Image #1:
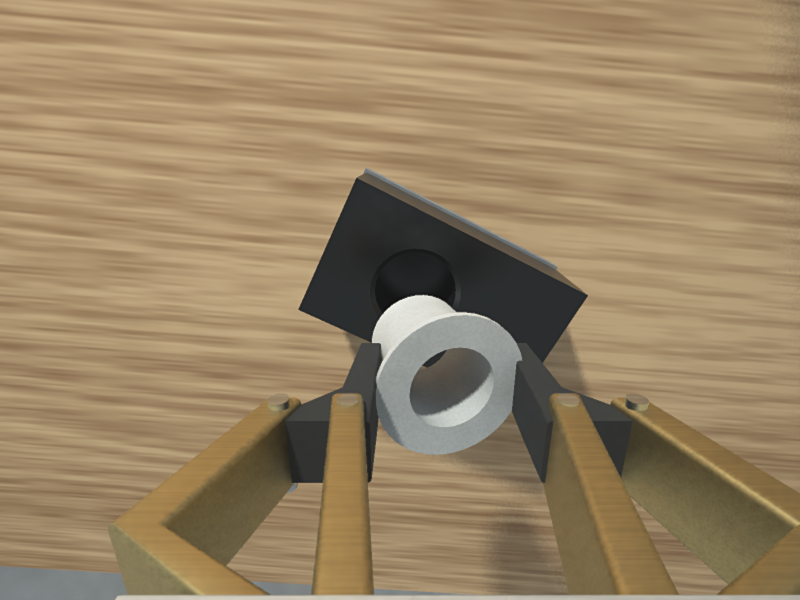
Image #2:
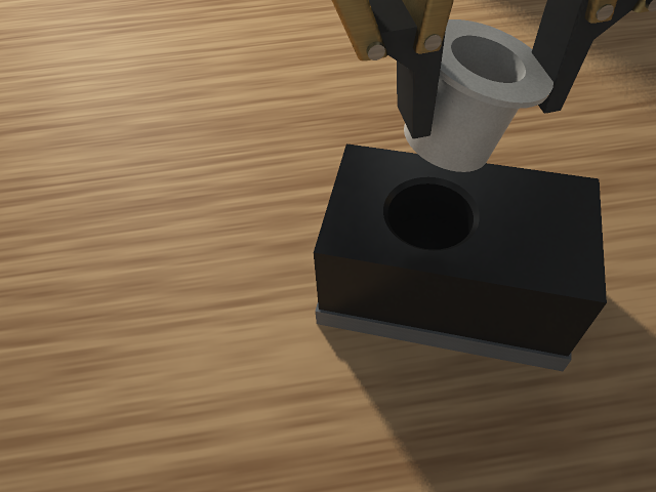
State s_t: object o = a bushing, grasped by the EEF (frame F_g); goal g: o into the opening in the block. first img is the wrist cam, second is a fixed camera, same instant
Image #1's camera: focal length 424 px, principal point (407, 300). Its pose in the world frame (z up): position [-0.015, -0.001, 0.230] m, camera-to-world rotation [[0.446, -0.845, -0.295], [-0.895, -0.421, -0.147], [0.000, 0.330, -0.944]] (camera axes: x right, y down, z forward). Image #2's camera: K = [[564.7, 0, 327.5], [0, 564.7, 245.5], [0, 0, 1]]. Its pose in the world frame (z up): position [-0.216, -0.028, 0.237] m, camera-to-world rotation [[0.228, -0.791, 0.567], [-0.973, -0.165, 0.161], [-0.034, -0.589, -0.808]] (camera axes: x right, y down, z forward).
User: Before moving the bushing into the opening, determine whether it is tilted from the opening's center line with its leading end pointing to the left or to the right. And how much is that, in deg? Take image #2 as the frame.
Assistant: 14° left

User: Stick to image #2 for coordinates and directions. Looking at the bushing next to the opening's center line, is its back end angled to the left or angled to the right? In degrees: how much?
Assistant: 14° right

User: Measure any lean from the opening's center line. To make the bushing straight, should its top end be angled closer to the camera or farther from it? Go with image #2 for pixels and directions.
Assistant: It should be angled closer to the camera.

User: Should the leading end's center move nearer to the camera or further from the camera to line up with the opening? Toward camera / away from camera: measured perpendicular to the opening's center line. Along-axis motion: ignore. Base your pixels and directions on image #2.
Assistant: further

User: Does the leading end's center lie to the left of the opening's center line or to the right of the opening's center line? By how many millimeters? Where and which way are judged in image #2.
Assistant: 1.0 mm right

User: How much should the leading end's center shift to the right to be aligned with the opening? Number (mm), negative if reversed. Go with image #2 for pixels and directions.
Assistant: -1.0
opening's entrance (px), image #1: (415, 293)
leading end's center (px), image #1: (417, 339)
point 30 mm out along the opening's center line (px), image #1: (416, 319)
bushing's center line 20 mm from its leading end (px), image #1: (437, 366)
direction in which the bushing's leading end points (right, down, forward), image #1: [-0.27, -0.32, 0.91]
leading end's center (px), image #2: (446, 140)
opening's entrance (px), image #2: (430, 212)
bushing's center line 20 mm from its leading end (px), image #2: (470, 92)
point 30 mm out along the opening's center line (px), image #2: (440, 159)
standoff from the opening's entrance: 41.9 mm
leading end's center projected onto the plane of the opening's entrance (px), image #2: (432, 216)
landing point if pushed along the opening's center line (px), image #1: (415, 298)
